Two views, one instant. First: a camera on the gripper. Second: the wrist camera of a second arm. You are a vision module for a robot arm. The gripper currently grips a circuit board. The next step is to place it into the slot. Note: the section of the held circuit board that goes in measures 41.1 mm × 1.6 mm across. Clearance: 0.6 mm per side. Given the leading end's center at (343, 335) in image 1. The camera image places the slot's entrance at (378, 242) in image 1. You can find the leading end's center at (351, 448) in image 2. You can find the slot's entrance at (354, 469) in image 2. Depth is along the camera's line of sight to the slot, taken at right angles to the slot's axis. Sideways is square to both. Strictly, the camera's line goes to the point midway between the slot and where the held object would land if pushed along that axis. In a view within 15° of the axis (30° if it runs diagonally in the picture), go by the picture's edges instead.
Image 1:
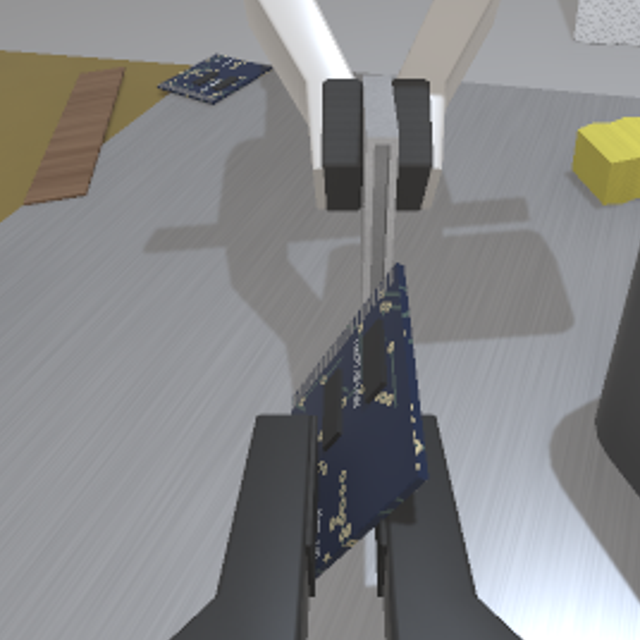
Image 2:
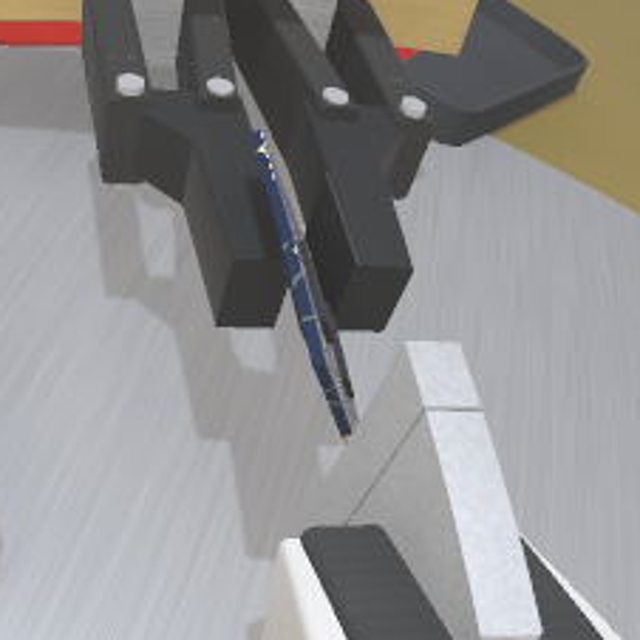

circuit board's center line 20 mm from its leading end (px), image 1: (343, 420)
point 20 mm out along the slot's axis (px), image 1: (383, 313)
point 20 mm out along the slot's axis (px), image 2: (321, 327)
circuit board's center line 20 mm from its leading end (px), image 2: (323, 329)
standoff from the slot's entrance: 11 mm
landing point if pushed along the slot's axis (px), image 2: (367, 524)
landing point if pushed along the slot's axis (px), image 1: (343, 297)
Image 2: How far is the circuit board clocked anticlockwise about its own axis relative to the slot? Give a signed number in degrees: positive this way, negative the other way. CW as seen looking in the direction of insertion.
-29
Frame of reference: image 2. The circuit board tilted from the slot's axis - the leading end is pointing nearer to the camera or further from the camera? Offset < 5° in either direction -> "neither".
neither
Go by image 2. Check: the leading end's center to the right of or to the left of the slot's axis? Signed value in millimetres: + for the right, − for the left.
0
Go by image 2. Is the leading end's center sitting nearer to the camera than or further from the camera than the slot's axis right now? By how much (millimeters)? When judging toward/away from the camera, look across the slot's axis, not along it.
16 mm further
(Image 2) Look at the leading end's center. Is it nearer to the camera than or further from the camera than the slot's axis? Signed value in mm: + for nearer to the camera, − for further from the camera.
-16
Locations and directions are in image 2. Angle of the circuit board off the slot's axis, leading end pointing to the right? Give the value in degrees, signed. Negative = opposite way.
0
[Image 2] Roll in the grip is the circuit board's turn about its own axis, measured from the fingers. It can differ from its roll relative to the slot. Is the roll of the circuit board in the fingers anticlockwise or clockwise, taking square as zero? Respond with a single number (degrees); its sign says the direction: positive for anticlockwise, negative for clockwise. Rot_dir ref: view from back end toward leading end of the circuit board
-29
